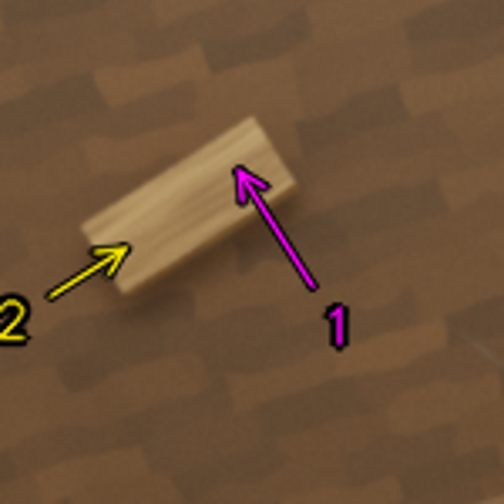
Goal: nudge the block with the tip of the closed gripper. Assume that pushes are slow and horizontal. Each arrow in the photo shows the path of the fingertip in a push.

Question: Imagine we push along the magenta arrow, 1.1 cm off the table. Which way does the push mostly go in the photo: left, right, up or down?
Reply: up

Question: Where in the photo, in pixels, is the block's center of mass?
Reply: (191, 207)

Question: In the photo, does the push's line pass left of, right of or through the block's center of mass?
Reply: Right of it

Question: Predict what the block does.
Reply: It slides, and turns counterclockwise by about 30° (seen from above).
